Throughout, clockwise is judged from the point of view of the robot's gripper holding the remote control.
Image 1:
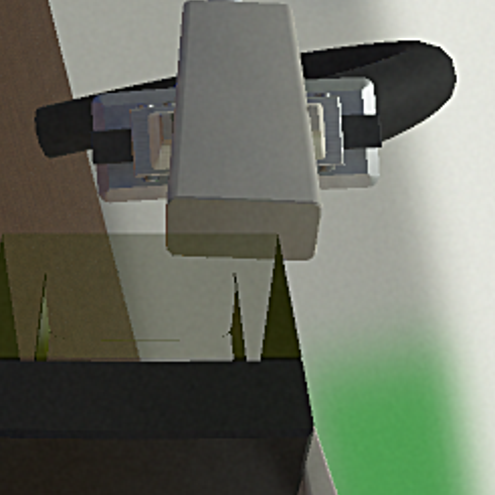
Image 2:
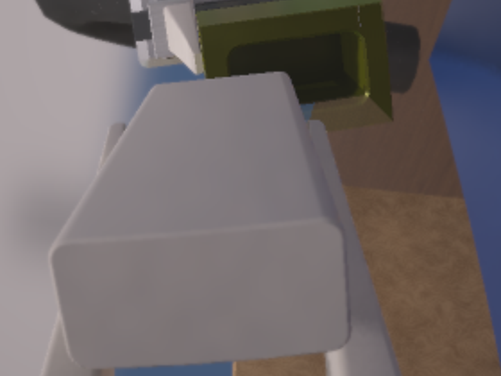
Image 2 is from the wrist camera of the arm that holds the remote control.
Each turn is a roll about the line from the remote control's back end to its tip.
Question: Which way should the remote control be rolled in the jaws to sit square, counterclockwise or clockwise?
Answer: clockwise
